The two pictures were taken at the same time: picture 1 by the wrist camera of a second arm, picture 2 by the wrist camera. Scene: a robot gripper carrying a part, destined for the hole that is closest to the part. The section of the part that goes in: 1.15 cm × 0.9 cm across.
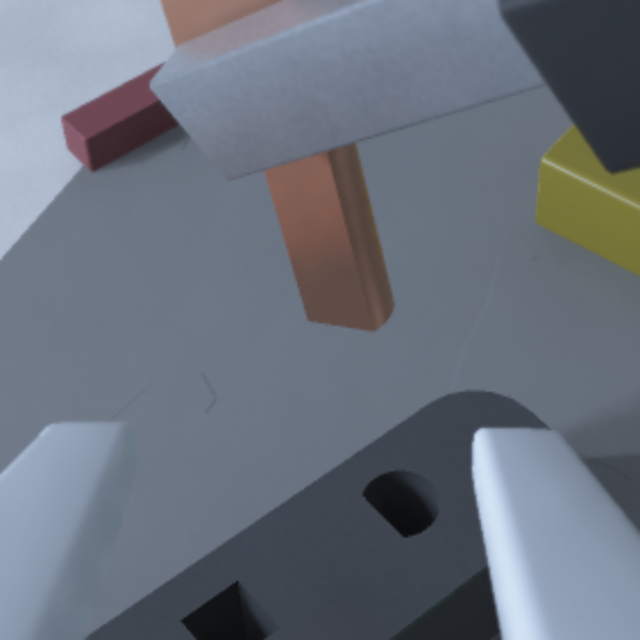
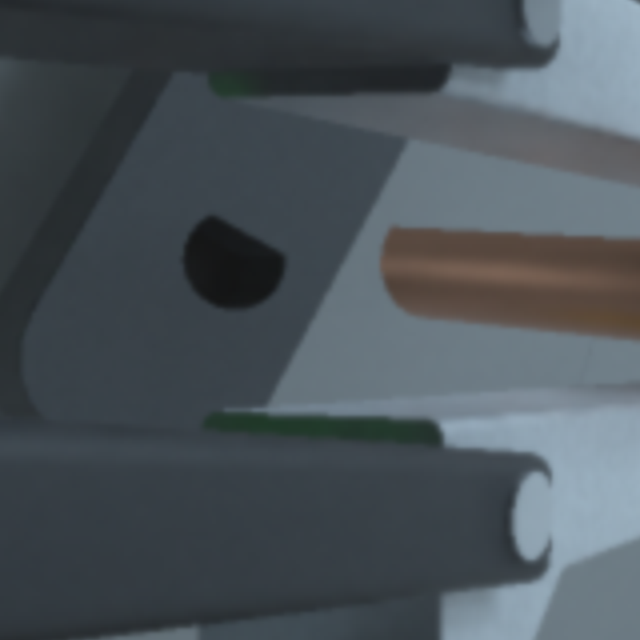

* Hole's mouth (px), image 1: x=400, y=503
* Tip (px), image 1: x=350, y=309
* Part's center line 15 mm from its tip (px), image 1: x=326, y=219
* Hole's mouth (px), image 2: x=235, y=259
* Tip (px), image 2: x=430, y=261
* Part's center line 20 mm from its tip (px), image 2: x=559, y=270
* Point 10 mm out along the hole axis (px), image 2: x=263, y=258
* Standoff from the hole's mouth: 39.3 mm
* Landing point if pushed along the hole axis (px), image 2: x=297, y=267
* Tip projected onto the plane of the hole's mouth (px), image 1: x=356, y=484
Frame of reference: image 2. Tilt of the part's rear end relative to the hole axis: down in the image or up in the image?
Down
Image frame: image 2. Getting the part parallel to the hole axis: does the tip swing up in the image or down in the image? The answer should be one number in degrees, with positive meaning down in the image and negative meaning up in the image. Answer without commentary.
4
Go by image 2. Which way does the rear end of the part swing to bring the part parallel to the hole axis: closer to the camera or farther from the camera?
Closer
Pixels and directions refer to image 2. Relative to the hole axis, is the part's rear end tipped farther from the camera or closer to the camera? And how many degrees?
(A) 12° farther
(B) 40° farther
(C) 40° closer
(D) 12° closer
A
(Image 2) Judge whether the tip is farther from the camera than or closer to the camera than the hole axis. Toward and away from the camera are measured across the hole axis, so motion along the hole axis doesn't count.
Farther
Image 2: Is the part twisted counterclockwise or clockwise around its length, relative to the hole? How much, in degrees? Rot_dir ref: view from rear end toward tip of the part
27° counterclockwise
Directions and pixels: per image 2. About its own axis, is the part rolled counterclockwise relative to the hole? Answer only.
Yes
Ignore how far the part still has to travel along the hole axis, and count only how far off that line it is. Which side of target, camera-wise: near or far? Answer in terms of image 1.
Far.
